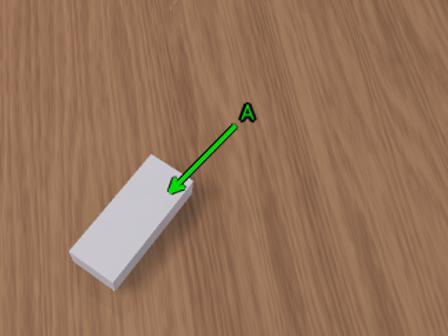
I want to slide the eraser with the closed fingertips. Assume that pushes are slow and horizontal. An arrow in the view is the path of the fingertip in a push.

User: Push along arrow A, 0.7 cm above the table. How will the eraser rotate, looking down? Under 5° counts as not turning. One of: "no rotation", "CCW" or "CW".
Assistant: no rotation
